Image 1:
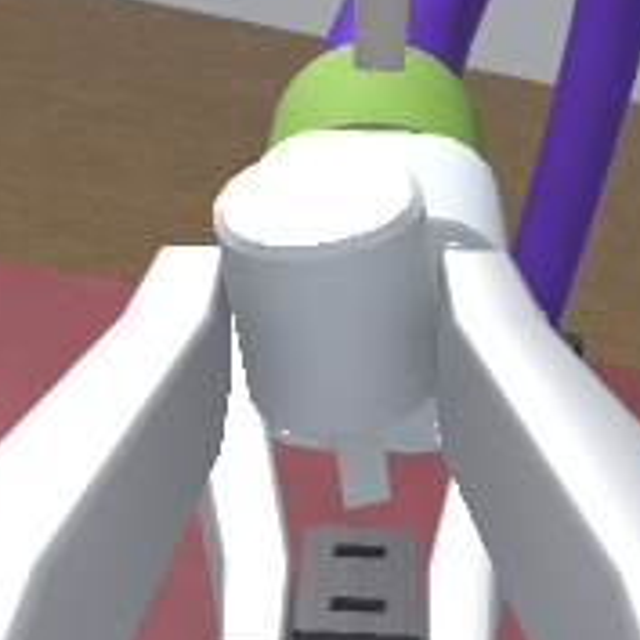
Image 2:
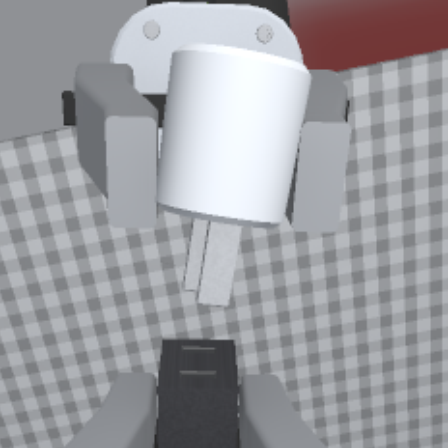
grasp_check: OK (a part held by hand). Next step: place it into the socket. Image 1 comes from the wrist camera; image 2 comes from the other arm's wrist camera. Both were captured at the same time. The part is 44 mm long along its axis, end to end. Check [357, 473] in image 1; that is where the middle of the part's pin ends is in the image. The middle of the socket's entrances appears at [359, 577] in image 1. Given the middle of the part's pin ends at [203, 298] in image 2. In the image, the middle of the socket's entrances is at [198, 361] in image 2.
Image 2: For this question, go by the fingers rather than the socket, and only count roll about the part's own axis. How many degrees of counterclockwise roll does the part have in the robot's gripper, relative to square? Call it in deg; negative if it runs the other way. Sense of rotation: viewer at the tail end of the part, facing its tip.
+11.8

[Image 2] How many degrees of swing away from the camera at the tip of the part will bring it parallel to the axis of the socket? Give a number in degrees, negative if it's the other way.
+9.0

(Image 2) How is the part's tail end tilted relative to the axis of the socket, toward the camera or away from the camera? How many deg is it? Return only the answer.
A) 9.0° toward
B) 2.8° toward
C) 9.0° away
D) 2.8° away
C

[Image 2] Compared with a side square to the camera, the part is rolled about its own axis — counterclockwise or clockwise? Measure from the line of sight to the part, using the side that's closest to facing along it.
counterclockwise

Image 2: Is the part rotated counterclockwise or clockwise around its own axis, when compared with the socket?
counterclockwise

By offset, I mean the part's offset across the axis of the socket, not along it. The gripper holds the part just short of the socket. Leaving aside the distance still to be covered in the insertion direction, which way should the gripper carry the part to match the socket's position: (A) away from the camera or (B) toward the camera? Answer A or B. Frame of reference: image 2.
A

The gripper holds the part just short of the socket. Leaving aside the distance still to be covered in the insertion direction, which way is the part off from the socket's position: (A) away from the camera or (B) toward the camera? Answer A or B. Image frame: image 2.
B

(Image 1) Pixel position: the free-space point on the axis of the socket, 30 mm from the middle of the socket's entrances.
[367, 393]

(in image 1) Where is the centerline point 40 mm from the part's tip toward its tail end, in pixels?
[320, 224]

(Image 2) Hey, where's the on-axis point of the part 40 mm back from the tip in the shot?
[238, 84]

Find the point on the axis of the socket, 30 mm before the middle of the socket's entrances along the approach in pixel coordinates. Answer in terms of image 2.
[200, 224]

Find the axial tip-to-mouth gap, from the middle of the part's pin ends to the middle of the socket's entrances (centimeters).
1.6 cm

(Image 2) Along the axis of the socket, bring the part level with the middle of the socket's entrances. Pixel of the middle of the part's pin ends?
[202, 367]

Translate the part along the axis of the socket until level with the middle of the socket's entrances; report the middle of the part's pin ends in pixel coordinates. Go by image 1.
[353, 565]

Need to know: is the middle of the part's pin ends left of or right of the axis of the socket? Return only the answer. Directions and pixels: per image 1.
left

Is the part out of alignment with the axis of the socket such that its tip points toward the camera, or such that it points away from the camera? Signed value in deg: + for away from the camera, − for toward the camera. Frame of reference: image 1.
+8.9

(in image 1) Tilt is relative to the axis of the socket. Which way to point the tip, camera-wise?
Toward the camera.
